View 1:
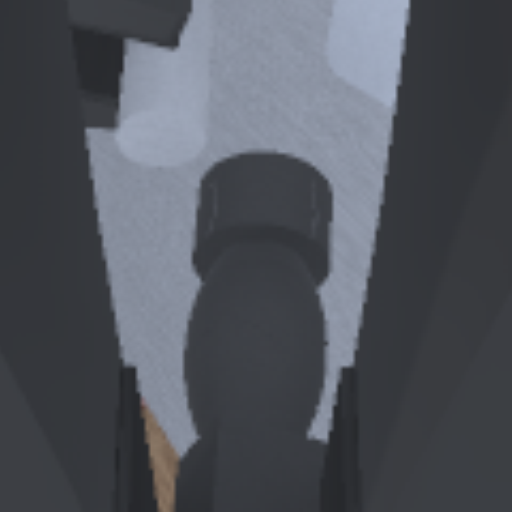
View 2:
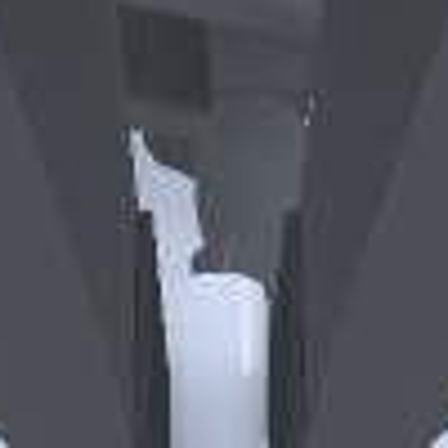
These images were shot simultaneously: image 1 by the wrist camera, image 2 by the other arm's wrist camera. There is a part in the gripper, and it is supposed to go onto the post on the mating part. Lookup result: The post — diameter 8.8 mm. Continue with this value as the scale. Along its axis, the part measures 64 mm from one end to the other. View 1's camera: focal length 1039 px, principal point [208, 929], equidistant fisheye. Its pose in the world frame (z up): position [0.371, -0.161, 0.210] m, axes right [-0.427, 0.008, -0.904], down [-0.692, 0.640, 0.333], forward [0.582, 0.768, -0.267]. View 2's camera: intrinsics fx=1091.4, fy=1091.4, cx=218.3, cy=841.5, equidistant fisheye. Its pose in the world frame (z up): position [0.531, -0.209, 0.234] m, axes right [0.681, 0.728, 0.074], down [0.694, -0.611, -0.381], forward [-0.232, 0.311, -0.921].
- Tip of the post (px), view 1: [161, 138]
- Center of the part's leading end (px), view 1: [265, 191]
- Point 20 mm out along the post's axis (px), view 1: [151, 288]
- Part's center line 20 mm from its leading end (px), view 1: [256, 341]
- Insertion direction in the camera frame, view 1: [0.02, -1.00, 0.03]
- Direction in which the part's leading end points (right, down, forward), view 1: [0.07, -1.00, 0.01]
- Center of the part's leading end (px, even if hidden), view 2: [251, 349]
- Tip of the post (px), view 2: [218, 295]
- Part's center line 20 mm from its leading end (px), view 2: [255, 194]
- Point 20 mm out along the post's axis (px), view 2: [218, 135]
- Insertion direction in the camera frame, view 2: [0.00, 1.00, -0.02]
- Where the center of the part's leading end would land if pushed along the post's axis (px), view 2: [251, 352]
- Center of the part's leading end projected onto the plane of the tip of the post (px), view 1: [265, 188]
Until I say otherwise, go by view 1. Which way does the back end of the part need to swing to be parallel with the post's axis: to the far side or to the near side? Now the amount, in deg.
1° to the near side
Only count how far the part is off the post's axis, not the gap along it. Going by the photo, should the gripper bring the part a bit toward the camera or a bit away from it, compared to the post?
A bit toward the camera, 7.4 mm.
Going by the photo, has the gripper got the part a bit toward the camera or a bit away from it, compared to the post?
A bit away from the camera, 7.4 mm.
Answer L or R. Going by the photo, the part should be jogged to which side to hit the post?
L
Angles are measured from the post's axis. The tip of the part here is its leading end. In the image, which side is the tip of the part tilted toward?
Right
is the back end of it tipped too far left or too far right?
left
